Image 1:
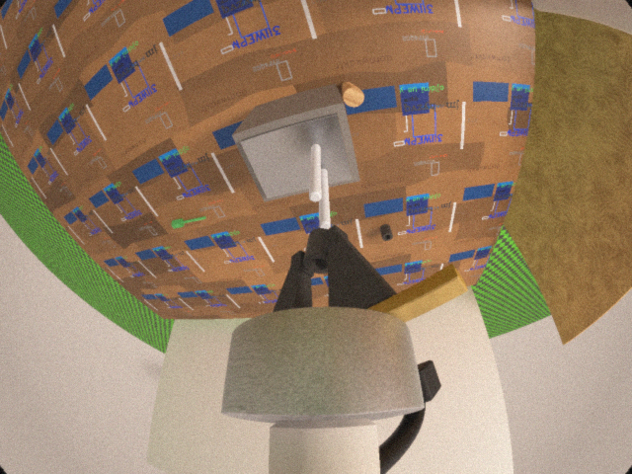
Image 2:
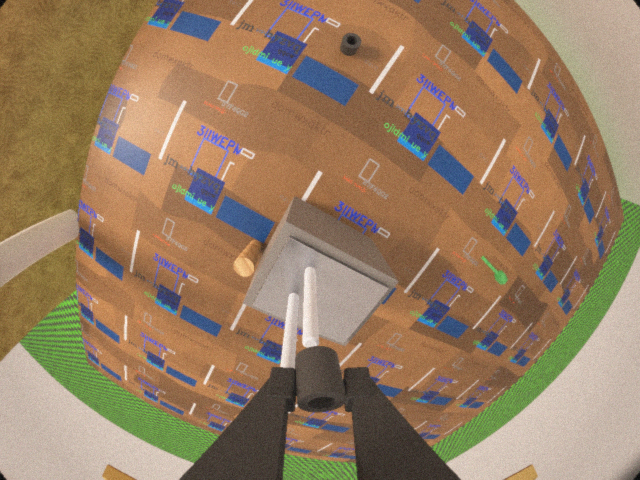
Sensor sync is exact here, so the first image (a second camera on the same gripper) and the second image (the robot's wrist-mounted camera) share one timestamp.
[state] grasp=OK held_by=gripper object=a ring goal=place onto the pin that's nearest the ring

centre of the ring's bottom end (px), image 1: (322, 238)
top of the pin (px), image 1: (324, 226)
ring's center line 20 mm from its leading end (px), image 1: (319, 263)
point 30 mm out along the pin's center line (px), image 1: (326, 263)
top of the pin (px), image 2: (310, 344)
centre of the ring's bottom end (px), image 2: (316, 358)
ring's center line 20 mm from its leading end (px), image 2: (321, 400)
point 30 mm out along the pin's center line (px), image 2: (311, 401)
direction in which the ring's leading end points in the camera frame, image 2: [-0.11, -0.44, 0.89]
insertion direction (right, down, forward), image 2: [-0.04, -0.35, 0.93]
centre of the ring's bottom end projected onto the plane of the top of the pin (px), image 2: (315, 344)
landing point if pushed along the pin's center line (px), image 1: (322, 228)

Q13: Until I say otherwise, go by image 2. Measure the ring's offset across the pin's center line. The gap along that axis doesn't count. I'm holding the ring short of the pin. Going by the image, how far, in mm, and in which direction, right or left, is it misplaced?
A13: 2.2 mm, right

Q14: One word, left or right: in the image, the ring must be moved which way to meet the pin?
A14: left

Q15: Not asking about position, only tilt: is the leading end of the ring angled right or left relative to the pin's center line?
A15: left

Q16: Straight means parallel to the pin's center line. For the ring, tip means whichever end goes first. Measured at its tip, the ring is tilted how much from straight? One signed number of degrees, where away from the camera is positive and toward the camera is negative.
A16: -6°

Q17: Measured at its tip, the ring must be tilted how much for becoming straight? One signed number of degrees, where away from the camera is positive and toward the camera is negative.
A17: +6°
